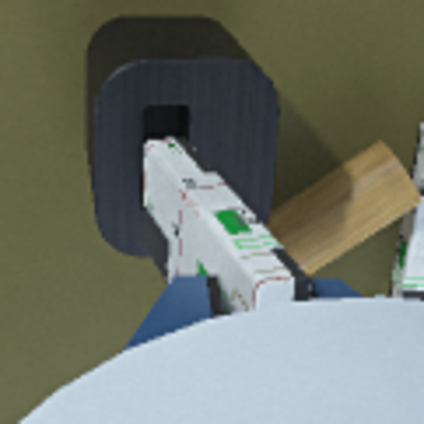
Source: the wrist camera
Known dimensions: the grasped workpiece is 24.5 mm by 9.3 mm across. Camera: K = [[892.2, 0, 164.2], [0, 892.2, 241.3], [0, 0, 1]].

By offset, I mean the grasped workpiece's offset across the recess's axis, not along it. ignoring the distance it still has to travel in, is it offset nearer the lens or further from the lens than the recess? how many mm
further from the lens, 3.2 mm
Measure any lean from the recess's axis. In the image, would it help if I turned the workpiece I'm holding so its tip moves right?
Yes
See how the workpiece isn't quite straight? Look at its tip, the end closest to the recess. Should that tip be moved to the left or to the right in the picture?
Right
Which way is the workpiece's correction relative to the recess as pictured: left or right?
Right
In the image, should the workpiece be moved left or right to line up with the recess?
Right
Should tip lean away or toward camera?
away
